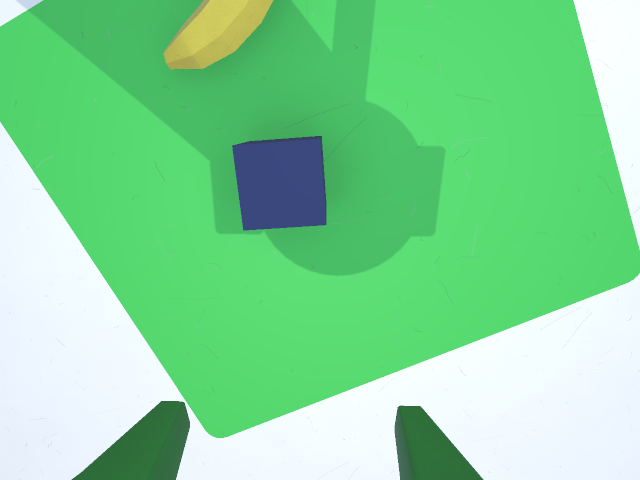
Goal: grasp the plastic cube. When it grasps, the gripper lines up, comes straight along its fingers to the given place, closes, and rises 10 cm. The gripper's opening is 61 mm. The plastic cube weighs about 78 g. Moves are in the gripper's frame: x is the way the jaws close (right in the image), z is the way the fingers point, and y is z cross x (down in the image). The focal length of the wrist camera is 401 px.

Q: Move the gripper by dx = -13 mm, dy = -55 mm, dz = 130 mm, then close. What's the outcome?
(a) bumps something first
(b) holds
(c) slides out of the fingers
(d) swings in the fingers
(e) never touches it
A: e
